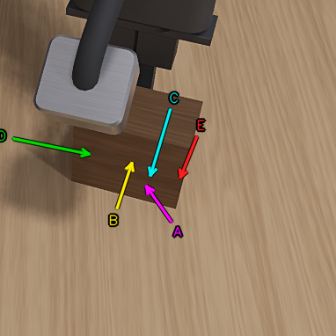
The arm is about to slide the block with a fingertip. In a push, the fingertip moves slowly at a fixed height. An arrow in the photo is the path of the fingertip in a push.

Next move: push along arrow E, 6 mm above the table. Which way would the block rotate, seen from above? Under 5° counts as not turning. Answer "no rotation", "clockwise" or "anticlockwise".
clockwise
